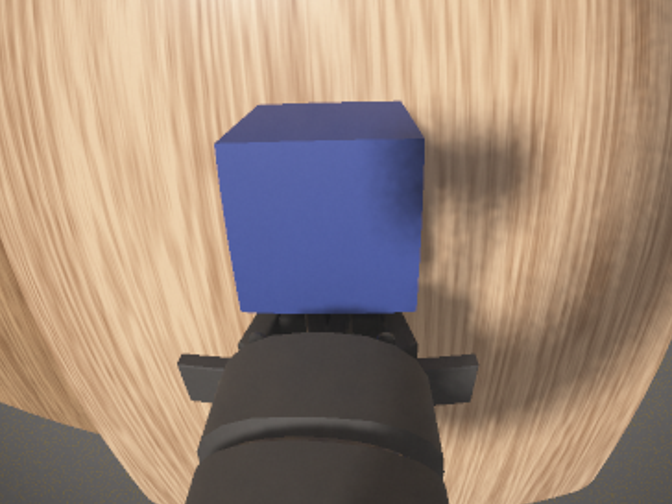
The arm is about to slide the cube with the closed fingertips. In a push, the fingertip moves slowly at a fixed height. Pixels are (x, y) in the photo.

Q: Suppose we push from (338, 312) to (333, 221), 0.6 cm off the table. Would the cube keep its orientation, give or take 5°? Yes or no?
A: Yes
